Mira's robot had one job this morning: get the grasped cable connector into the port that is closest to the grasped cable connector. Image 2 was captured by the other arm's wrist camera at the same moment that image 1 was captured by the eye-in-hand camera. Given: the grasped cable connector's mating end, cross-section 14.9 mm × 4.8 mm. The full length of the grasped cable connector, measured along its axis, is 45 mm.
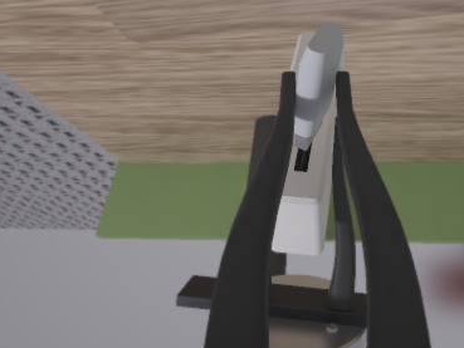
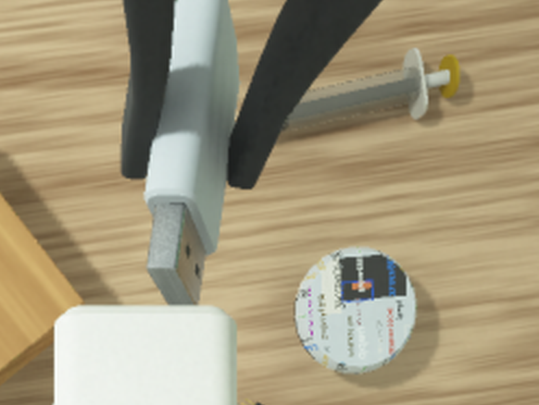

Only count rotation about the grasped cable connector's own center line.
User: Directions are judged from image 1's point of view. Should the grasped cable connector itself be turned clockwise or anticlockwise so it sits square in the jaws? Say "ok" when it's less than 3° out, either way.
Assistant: Anticlockwise
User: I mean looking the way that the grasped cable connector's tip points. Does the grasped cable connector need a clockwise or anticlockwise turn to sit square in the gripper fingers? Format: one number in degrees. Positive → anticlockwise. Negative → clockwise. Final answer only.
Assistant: 24
